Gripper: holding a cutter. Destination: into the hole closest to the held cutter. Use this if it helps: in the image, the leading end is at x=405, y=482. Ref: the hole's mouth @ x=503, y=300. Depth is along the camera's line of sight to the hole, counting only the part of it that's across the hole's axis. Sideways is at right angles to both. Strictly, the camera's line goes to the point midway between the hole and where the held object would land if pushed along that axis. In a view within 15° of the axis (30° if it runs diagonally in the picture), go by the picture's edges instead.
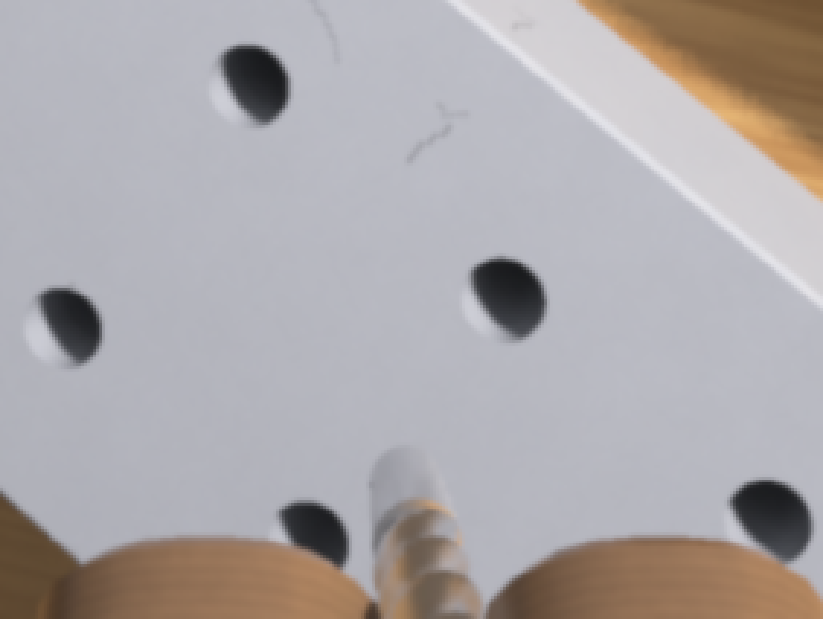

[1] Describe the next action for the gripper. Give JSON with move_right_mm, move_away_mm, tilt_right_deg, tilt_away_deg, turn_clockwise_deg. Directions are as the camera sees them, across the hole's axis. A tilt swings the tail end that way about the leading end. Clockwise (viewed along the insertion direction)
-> {"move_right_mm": -0.3, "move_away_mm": -3.5, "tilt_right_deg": -4, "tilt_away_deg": 21, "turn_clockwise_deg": 0}
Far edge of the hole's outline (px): x=483, y=335
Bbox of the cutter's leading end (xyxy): [369, 444, 441, 520]
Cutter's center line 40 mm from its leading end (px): x=424, y=583
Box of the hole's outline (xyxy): [461, 257, 546, 342]
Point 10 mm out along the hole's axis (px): x=473, y=353
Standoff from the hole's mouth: 22.0 mm
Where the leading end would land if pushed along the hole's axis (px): x=481, y=348
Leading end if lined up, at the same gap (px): x=431, y=427
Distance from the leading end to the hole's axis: 3.5 mm
